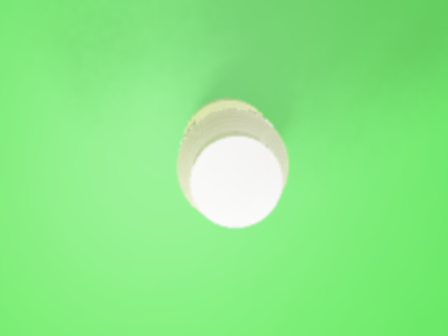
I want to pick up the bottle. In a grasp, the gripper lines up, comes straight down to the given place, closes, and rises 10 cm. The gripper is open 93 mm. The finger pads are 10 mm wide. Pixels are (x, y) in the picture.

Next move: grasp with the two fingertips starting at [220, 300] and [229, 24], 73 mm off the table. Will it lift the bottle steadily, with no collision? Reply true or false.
true
